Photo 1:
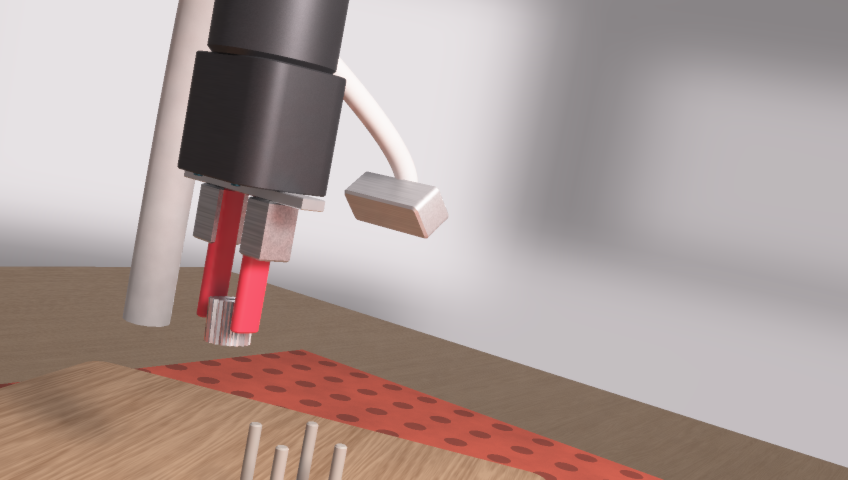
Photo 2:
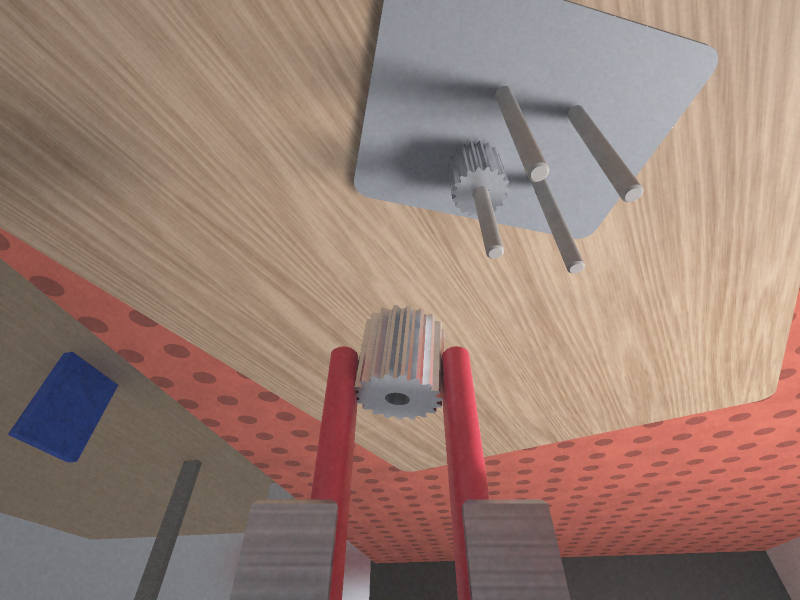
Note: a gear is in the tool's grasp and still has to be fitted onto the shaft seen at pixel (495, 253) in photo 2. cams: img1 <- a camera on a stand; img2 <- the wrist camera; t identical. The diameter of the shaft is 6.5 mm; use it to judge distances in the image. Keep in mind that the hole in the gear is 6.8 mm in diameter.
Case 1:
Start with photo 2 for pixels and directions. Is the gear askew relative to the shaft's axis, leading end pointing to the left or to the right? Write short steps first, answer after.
Leading end at [404, 331]
20 mm back along its center line: [398, 388]
If it were straight, that would be at [404, 388]
The difference has a component of 6.3 px to the left
At about 3.58 px/mm, that's 6.3 / 3.58 = 1.8 mm
Its rear end leans asin(1.8 / 20) = 5° that way, so its leading end points to the right
Answer: Right

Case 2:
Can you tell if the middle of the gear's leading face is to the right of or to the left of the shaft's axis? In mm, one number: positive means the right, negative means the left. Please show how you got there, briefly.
Leading end at [404, 331], shaft at [495, 253]
Gap along the axis ≈ 33.9 mm
Pushed straight on, it lands at [403, 258]
Its miss has a component of 91.6 px to the left
Scale that way ≈ 2.76 px/mm
Offset = 91.6 / 2.76 = 33.2 mm
Answer: -33.2
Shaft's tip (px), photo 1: [256, 423]
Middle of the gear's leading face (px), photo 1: [227, 342]
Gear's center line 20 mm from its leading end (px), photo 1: [231, 305]
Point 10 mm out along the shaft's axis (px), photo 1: [259, 404]
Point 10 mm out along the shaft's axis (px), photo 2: [500, 272]
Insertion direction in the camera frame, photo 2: [0.00, -0.74, 0.67]
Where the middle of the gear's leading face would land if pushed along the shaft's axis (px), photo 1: [216, 403]

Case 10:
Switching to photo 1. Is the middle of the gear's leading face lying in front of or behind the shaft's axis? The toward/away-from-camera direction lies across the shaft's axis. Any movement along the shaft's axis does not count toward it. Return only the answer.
Behind

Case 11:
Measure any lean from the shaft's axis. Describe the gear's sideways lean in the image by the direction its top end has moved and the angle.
Left, 3°

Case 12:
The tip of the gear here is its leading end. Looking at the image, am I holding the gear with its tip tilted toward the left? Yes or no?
No
